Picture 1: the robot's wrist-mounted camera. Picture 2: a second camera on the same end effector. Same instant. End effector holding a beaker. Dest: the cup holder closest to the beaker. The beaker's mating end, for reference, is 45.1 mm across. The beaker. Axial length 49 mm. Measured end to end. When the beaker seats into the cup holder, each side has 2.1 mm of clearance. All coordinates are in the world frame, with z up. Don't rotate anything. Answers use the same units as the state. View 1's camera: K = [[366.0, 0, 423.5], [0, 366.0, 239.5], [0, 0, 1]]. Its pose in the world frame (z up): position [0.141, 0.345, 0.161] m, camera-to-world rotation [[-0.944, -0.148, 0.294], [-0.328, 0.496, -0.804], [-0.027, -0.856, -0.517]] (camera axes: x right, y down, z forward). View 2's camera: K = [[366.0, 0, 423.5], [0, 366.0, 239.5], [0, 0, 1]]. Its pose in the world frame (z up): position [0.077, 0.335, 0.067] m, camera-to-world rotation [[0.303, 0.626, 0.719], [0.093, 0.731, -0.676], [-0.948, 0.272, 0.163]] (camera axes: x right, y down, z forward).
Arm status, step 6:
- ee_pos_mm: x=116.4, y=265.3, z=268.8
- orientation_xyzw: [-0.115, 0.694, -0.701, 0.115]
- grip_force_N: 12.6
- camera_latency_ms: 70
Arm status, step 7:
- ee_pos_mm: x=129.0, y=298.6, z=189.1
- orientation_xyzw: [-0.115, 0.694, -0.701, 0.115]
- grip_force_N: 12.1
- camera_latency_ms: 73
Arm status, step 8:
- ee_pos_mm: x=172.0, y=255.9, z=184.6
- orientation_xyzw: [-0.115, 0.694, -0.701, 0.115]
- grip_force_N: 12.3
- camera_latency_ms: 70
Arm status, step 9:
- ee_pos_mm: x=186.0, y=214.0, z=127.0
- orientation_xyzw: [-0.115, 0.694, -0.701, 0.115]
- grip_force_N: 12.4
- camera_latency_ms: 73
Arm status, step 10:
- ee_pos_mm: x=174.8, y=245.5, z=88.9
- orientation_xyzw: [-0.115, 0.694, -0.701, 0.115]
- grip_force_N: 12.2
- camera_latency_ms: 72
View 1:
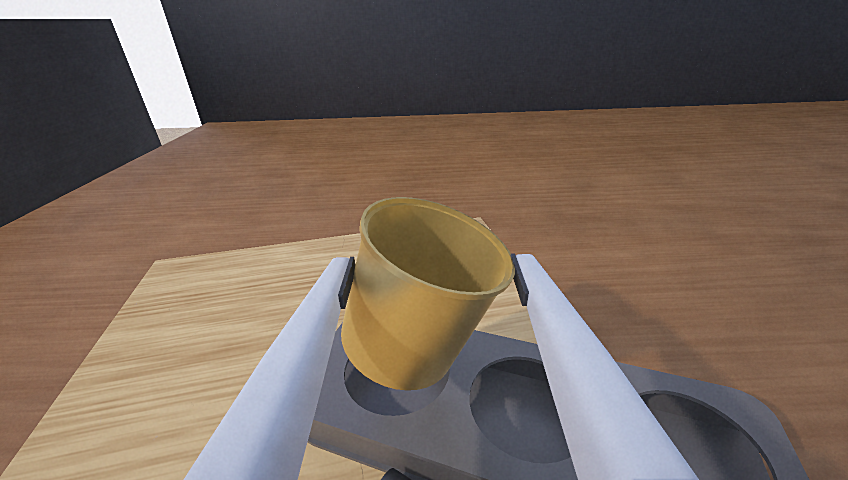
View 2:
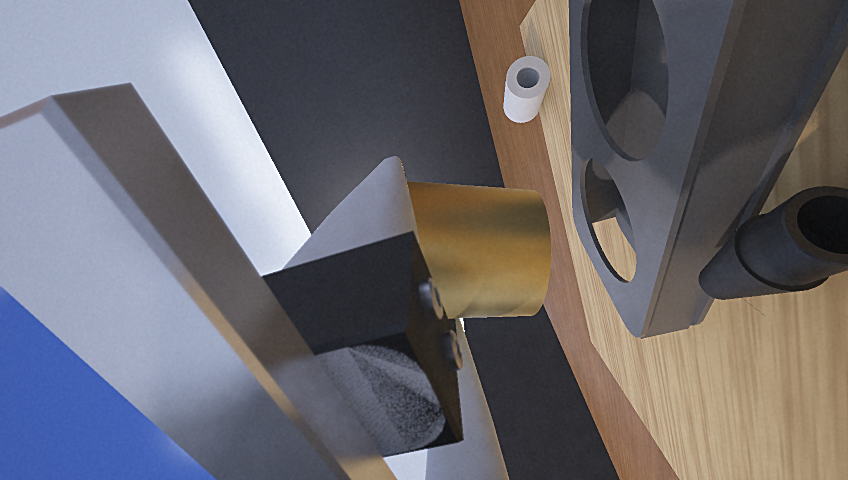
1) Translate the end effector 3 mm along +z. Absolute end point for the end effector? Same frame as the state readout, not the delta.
x=174.8, y=245.5, z=91.9
